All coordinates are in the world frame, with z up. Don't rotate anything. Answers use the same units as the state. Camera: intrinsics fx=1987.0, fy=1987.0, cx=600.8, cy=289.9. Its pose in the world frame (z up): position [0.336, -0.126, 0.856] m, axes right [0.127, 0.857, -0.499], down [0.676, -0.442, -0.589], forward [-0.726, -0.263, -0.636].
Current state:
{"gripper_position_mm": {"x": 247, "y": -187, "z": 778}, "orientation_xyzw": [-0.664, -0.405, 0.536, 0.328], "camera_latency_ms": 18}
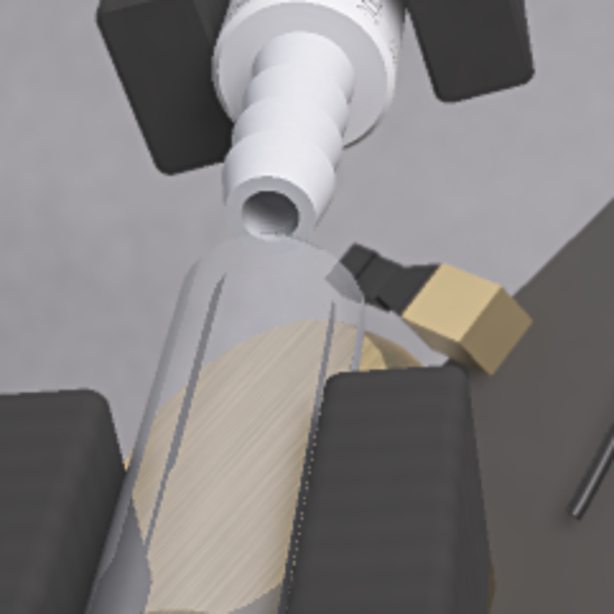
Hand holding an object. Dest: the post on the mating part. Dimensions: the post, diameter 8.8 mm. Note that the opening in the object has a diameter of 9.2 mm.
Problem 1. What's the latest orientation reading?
[-0.664, -0.405, 0.536, 0.328]

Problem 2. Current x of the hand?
247 mm
